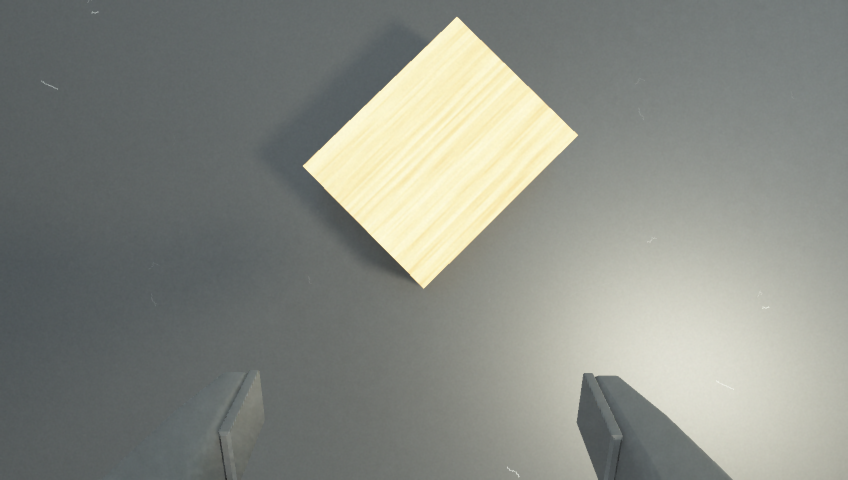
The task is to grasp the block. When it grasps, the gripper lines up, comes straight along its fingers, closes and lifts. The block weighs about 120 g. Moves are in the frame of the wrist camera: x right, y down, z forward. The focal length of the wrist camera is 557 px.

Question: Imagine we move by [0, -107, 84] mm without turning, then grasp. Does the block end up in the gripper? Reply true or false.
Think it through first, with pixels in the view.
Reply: Open fingertips: [332, 16] and [509, 17]
Their height above the table: 59 mm
Way in: clear.
Between the pads: nothing. They close 20 mm short of it.
Answer: false
